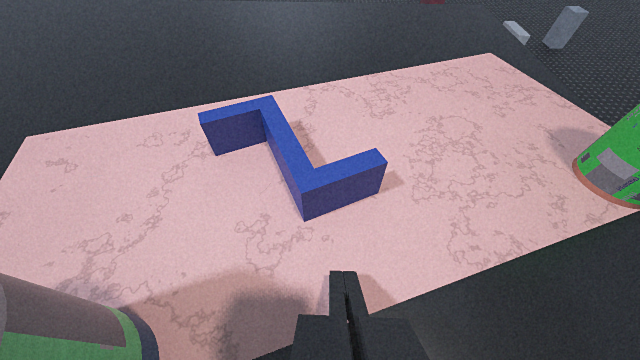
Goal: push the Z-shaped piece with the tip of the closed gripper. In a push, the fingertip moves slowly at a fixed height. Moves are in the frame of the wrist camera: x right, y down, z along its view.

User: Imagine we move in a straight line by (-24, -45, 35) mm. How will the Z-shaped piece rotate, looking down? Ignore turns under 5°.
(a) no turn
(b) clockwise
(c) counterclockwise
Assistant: a
